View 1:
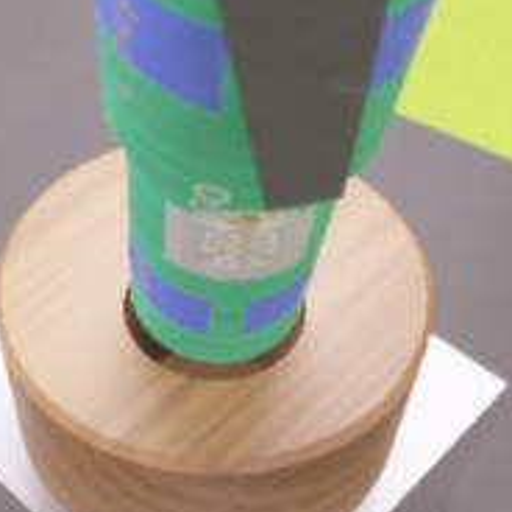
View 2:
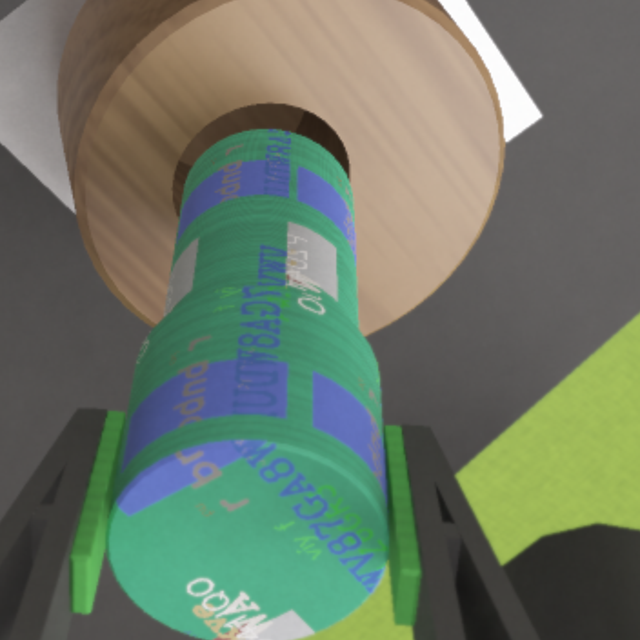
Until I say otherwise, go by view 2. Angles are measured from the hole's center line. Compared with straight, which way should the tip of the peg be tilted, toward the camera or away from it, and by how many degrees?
Toward the camera, 5.2°
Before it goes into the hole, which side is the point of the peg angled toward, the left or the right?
It's angled toward the right.
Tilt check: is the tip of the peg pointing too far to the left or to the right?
right
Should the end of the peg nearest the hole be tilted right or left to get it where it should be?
left
